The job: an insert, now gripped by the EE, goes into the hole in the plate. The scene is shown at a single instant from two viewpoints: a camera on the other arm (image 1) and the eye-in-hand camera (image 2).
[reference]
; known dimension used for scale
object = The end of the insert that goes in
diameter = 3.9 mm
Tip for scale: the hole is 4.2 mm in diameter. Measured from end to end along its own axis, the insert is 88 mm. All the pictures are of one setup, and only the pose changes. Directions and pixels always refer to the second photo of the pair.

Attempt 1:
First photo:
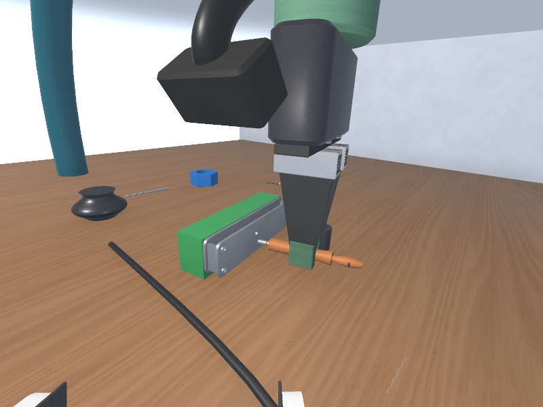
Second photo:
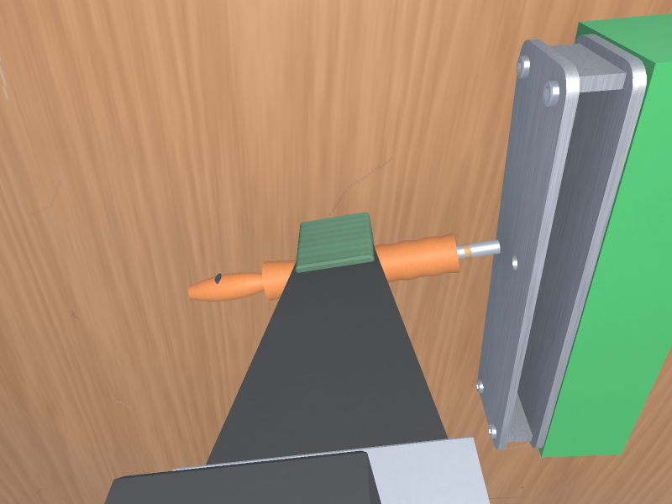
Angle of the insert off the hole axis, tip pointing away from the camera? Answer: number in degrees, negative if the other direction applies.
-3.2
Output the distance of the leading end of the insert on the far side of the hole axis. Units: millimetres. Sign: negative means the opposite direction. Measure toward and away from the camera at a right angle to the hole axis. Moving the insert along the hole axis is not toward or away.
5.6
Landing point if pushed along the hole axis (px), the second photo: (507, 245)

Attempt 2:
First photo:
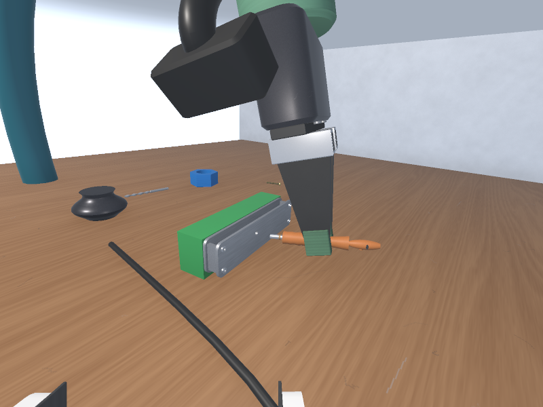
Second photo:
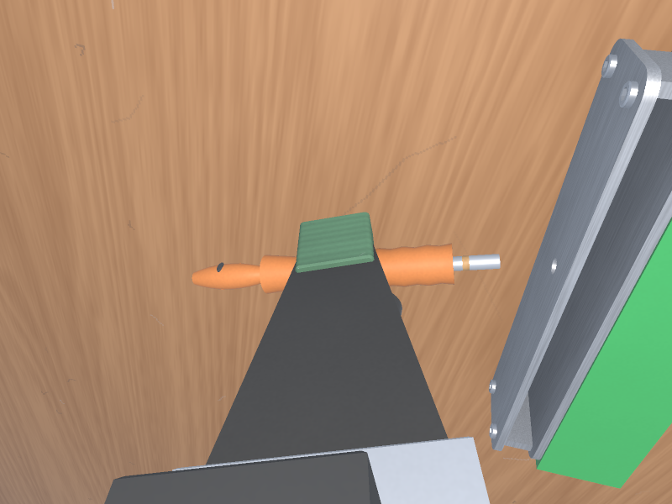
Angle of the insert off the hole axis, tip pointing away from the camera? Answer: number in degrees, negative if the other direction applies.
-3.8
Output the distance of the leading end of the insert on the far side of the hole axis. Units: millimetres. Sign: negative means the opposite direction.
0.8
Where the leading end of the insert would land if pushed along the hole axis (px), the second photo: (552, 270)

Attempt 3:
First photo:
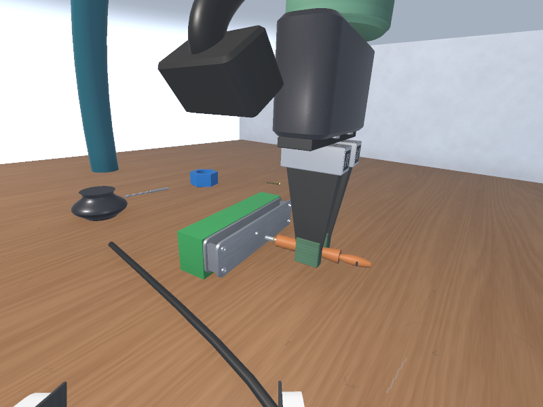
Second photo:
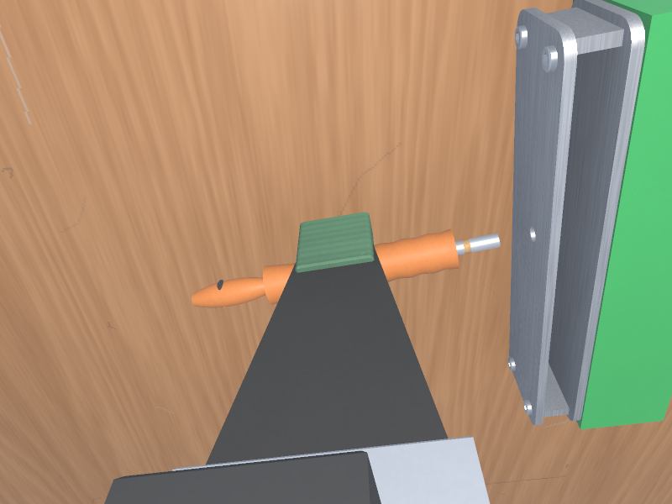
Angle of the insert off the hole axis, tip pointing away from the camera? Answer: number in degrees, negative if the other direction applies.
-1.7
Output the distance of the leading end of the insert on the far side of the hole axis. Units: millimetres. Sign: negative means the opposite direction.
4.0
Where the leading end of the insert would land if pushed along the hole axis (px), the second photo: (528, 235)

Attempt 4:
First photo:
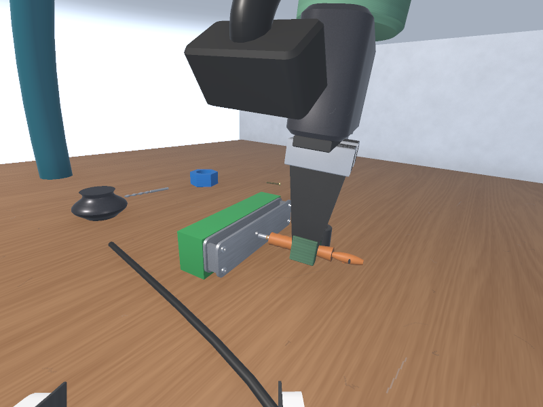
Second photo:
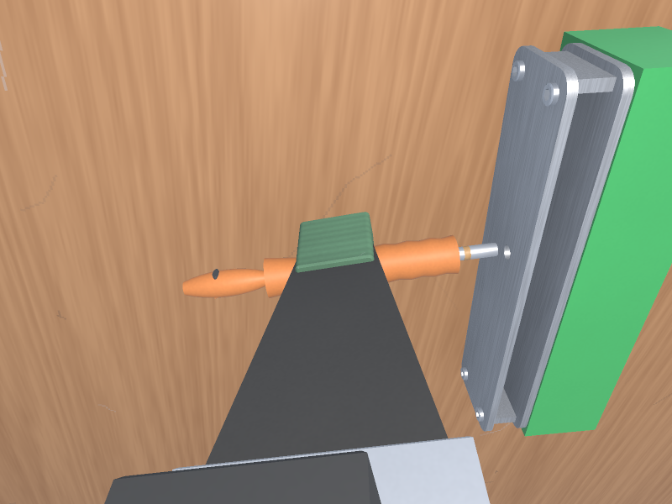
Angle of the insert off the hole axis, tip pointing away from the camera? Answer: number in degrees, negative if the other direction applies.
-2.2
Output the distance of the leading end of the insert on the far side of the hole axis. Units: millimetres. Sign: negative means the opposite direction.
0.9
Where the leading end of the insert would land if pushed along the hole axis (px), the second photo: (505, 248)
